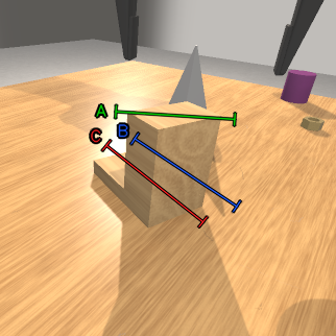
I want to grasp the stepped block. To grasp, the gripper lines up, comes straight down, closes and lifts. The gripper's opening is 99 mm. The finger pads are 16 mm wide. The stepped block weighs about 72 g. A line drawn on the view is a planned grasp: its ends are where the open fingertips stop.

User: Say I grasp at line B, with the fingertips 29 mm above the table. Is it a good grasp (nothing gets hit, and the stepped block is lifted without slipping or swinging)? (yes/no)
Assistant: yes
